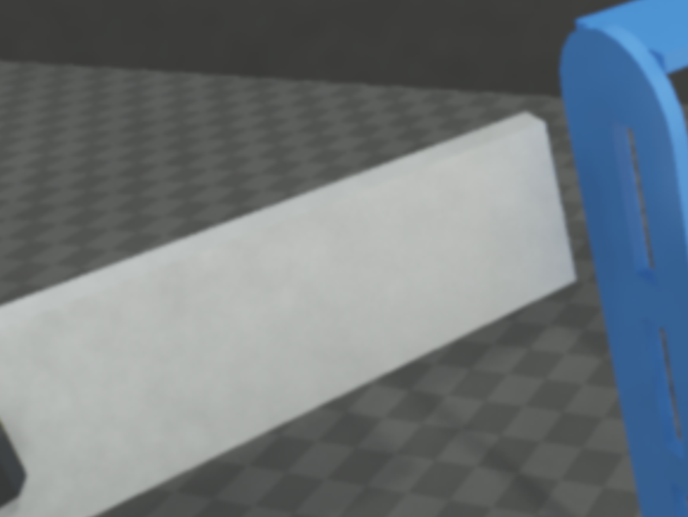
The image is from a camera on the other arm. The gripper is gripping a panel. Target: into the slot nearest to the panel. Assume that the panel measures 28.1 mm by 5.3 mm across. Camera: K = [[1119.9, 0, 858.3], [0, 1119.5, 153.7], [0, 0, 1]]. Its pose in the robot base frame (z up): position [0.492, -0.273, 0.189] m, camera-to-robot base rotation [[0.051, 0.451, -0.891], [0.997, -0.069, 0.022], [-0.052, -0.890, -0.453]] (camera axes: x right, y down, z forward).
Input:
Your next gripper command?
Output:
Shift the panel 6 mm toward the bottom of the picture and 3 mm to the near side. Then push it straight in.
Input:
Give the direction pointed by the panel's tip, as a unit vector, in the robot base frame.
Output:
[-0.67, 0.74, 0.00]
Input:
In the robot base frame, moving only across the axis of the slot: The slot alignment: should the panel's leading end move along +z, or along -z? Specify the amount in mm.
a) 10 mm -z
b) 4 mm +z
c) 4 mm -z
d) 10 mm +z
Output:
c
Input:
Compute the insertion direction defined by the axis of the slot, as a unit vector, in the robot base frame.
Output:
[-0.67, 0.74, 0.00]
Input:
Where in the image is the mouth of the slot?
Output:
(634, 205)
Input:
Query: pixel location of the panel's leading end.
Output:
(552, 198)
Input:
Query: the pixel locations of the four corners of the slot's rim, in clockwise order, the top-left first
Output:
(609, 118), (632, 129), (657, 287), (636, 273)
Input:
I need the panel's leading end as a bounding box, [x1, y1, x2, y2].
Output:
[526, 112, 576, 279]
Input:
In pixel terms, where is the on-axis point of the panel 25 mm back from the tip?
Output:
(398, 264)
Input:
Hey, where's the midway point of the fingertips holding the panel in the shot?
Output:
(5, 430)
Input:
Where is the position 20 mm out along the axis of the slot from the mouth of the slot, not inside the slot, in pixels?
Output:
(523, 256)
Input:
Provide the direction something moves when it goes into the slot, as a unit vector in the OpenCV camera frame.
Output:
[0.71, -0.35, 0.61]
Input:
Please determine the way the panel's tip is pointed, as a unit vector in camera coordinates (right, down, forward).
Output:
[0.71, -0.35, 0.61]
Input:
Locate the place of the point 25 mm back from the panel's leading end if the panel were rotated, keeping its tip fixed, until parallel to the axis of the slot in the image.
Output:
(399, 264)
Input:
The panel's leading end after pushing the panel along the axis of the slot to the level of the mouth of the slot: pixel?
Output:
(610, 173)
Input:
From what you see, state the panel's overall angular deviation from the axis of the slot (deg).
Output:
0
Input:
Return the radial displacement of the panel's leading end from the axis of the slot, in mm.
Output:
7
